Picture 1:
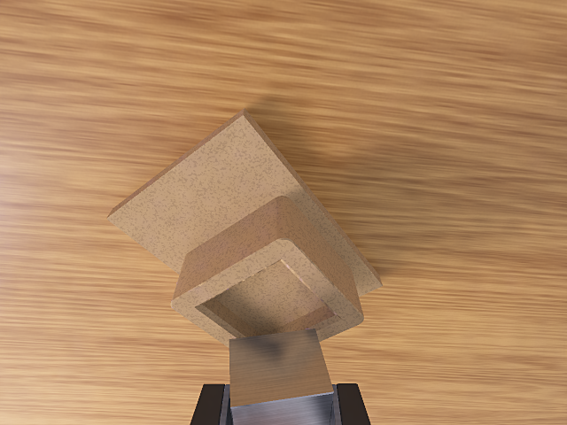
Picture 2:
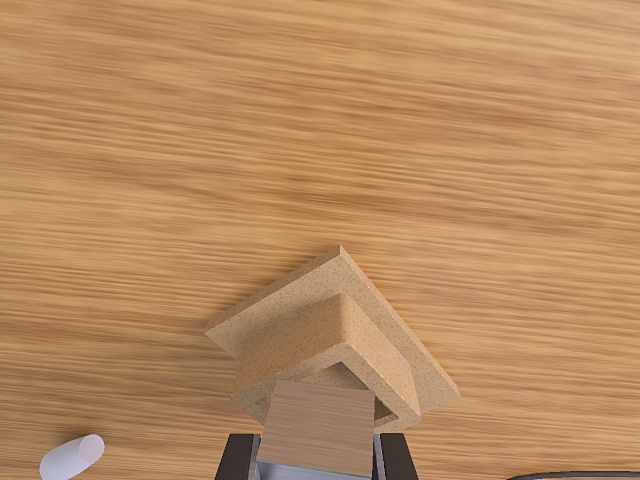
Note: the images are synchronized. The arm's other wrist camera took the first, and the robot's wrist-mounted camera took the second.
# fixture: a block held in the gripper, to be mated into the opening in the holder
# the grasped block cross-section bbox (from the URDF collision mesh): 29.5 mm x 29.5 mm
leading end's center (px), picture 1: (273, 361)
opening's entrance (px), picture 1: (270, 313)
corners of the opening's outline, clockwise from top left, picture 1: (201, 307), (280, 264), (336, 318), (261, 352)
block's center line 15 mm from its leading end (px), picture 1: (279, 401)
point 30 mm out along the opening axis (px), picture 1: (269, 398)
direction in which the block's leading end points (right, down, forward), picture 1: [-0.15, -0.49, 0.86]
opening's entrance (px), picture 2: (327, 410)
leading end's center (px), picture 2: (325, 410)
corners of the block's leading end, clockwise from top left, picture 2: (277, 378), (375, 390), (367, 438), (282, 426)
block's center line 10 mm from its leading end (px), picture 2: (320, 441)
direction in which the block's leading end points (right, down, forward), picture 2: [0.14, -0.60, 0.78]
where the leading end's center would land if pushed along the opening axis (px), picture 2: (325, 384)
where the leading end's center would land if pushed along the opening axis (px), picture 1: (273, 337)
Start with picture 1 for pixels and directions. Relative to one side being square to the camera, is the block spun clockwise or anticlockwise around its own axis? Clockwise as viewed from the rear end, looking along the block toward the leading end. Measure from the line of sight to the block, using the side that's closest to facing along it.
clockwise
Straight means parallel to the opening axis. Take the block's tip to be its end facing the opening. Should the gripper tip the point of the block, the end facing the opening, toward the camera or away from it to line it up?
Toward the camera
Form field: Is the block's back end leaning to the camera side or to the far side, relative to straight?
The back end leans 5° to the camera side.
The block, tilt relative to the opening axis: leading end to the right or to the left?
left
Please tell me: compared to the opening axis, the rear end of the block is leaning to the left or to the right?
right
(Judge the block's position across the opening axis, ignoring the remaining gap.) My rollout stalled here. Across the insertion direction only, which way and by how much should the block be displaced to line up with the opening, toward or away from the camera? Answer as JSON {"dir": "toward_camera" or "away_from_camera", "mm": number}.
{"dir": "toward_camera", "mm": 14.5}
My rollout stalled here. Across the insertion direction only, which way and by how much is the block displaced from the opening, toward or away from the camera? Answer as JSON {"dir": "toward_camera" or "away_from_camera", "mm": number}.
{"dir": "away_from_camera", "mm": 14.5}
